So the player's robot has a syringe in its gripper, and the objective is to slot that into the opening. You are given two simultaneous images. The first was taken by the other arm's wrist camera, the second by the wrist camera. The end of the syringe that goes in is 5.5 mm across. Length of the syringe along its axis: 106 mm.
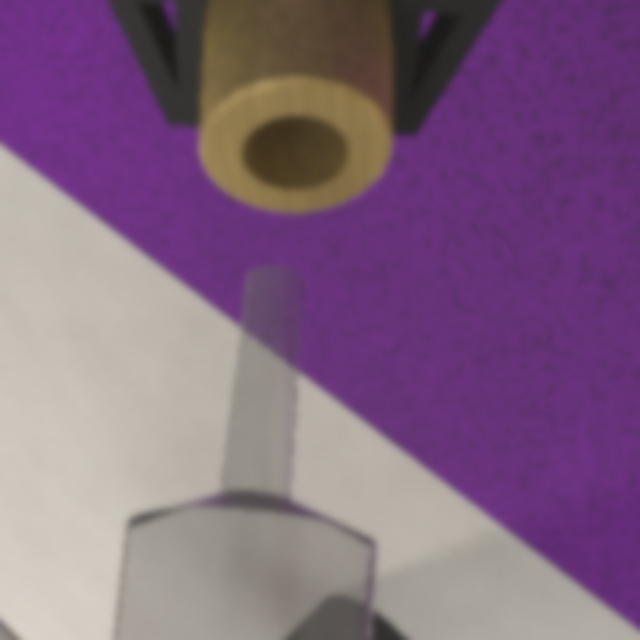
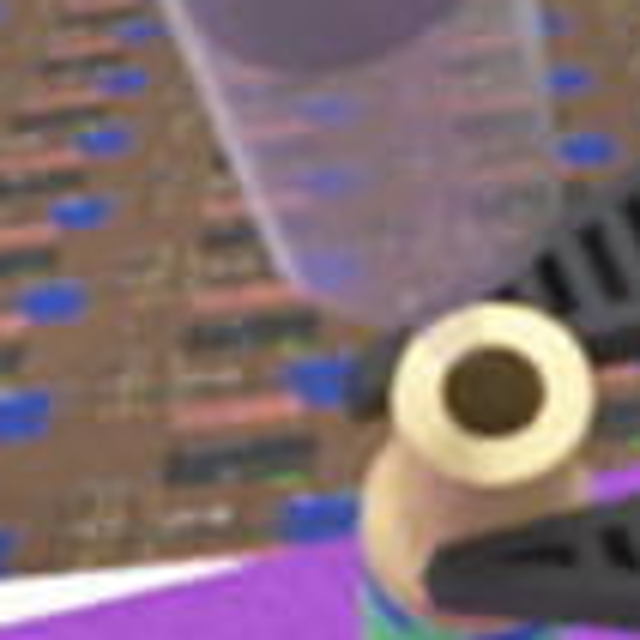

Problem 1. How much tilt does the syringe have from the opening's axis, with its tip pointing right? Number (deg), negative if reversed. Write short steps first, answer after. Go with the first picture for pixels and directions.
Tip at (276, 277)
20 mm back along its center line: (252, 527)
If it were straight, that would be at (270, 516)
The difference has a component of 18.6 px left
At about 13.4 px/mm, that's 18.6 / 13.4 = 1.4 mm
Its back end leans asin(1.4 / 20) = 4° that way, so its tip points right
Final answer: 4
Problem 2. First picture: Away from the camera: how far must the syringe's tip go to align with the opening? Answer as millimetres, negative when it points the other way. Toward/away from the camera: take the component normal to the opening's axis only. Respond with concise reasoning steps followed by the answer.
The first picture: tip at (276, 277), opening at (295, 154)
The second picture: tip at (454, 338), opening at (493, 391)
Let g be the gap along the axis, d the offset away from the first picture's camera, and s the offset to the right in the first picture
s ≈ -1.2 mm
In the first picture it looks 8.9 mm out along the axis: 0.77 g + 0.64 d + 0.01 s = 8.9
In the second picture it looks -3.3 mm across the axis (right is positive): -0.87 d + 0.5 s = -3.3
Solving: g = 9.0 mm, d = 3.1 mm
Final answer: -3.1
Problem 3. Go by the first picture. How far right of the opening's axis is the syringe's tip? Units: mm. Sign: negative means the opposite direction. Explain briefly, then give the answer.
Tip at (276, 277), opening at (295, 154)
Gap along the axis ≈ 8.9 mm
Pushed straight in, it lands at (278, 181)
Its miss has a component of 15.8 px left
Scale that way ≈ 12.62 px/mm
Offset = 15.8 / 12.62 = 1.3 mm
Final answer: -1.3
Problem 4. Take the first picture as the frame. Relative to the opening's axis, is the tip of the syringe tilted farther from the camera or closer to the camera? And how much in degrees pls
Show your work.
If it were straight, the syringe would be seen about 56° from end-on
It's seen about 66° from end-on
Its back end leans 66 - 56 = 10° farther from the camera, so its tip points closer to the camera
Final answer: 10° closer
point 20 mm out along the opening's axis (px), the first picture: (290, 385)
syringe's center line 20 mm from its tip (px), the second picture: (411, 194)
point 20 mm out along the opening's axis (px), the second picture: (511, 260)
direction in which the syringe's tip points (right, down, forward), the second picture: [0.28, 0.29, 0.92]
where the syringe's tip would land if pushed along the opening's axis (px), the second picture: (449, 392)
